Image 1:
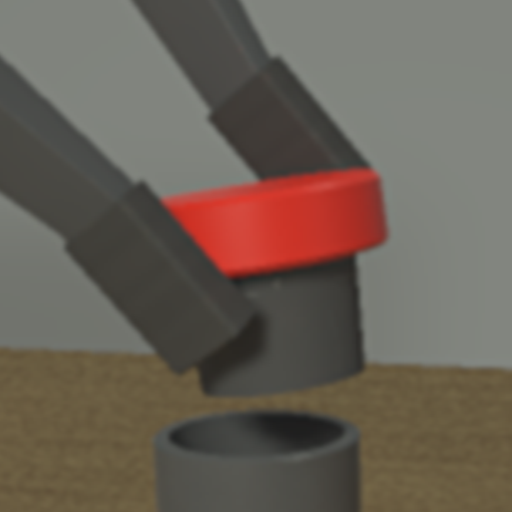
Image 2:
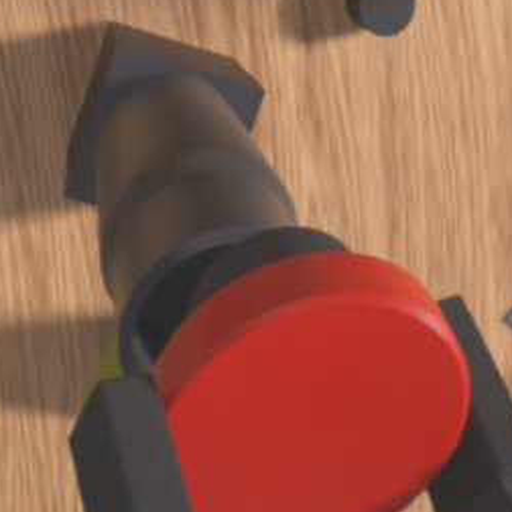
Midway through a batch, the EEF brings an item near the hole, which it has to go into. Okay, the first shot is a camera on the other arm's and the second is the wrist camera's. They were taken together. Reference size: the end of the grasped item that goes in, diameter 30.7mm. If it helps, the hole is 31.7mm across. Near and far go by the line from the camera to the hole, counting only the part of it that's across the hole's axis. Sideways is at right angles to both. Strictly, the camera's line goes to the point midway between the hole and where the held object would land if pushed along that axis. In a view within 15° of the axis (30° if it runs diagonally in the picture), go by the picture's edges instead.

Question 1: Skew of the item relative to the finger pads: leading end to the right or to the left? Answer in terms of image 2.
right

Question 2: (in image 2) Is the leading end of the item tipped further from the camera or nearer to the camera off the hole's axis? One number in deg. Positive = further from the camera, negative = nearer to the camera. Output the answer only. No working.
-7

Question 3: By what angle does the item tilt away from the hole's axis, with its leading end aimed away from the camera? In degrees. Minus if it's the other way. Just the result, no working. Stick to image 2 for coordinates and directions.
-7

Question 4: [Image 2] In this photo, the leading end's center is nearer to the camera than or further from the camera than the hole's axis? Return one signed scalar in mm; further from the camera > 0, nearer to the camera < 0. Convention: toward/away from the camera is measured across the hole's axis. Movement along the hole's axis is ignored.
-5.8

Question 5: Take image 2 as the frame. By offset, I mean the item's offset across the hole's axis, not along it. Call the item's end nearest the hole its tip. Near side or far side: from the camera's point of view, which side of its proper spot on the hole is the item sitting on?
Near side

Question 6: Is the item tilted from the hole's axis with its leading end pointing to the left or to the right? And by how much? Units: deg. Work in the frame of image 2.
3° right

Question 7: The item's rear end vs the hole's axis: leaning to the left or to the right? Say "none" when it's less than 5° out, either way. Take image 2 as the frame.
none
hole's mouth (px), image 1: (257, 433)
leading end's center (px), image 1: (284, 380)
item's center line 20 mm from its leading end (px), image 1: (266, 264)
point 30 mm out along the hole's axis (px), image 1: (251, 266)
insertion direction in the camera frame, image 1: [0.01, 0.96, 0.27]
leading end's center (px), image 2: (276, 310)
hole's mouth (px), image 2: (226, 333)
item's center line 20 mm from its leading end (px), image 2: (297, 385)
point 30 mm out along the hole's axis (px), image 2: (250, 421)
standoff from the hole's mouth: 11.7 mm
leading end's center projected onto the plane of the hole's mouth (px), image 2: (264, 282)
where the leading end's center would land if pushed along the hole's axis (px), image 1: (286, 445)

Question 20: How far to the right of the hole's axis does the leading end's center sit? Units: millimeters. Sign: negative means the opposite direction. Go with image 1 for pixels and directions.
5.1

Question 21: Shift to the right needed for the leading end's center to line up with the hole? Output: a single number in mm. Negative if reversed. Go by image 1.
-5.1
